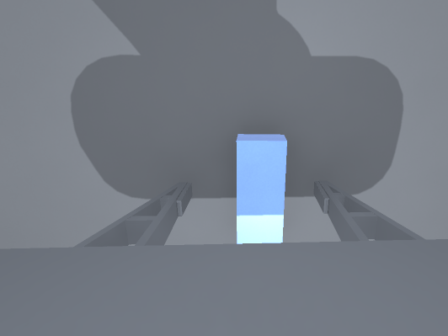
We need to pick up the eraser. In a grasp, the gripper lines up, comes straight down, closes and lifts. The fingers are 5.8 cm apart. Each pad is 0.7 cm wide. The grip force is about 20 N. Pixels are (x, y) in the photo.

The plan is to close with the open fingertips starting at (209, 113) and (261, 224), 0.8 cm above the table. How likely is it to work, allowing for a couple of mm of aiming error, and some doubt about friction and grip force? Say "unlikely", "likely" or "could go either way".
unlikely
